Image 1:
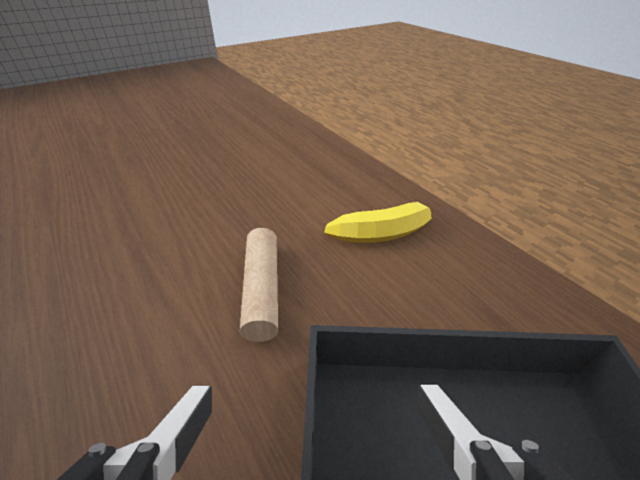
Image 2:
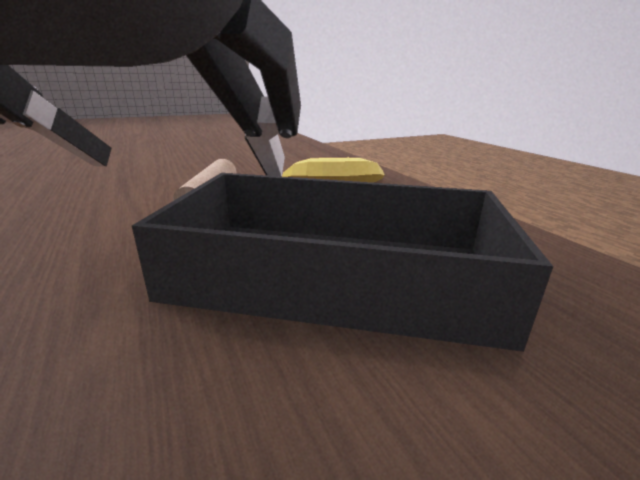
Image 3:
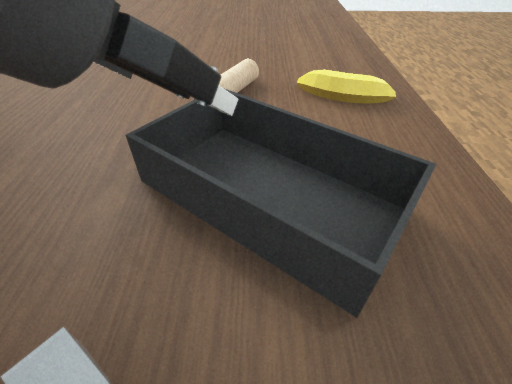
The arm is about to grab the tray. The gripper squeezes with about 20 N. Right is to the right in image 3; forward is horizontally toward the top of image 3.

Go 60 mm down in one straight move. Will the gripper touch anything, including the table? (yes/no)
yes
